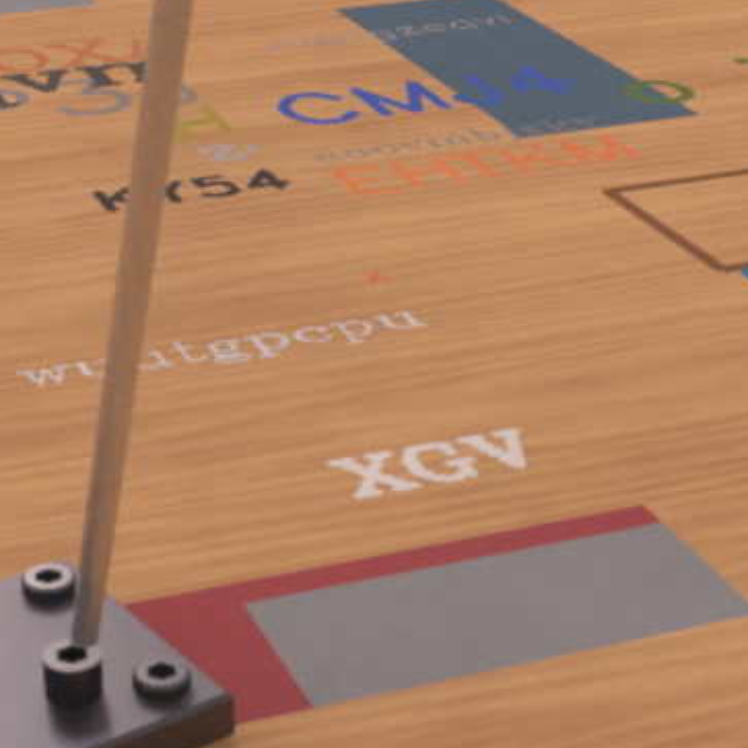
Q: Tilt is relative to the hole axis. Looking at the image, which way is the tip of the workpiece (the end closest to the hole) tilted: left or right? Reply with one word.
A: left
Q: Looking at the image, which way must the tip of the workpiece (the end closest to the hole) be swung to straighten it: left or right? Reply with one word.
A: right
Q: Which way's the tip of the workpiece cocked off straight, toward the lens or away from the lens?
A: Away
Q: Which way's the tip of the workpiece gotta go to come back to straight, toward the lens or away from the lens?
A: Toward
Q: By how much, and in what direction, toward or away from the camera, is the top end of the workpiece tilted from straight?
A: 15° toward the camera
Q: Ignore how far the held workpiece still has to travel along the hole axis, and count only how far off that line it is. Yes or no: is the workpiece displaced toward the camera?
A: Yes
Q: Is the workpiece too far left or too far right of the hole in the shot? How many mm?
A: Right, 1.3 mm
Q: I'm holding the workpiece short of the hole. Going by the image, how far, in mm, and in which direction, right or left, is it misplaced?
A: 1.3 mm, right
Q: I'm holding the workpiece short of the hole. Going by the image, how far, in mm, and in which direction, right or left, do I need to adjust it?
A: 1.3 mm, left
